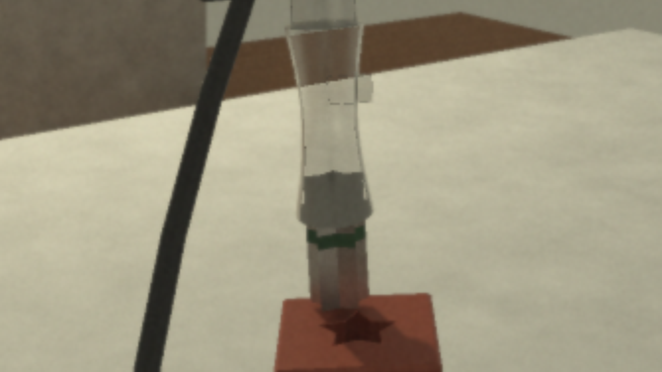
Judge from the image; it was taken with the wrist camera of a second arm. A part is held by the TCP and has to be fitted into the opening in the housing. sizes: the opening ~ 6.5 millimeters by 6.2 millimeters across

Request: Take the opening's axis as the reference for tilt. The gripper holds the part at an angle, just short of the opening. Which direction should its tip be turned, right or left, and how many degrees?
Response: Left, 2 degrees
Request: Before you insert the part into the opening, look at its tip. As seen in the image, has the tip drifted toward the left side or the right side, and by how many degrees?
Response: The right side, 2 degrees
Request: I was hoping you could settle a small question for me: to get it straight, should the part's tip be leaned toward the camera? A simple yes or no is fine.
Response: No
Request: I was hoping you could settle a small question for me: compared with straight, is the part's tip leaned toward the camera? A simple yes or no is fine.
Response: Yes
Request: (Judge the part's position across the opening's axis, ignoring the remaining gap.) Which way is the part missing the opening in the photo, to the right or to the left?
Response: It's missing it to the left.
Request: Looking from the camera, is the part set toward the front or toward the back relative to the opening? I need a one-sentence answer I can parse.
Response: It is set toward the back.
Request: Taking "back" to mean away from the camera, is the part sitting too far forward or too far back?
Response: too far back
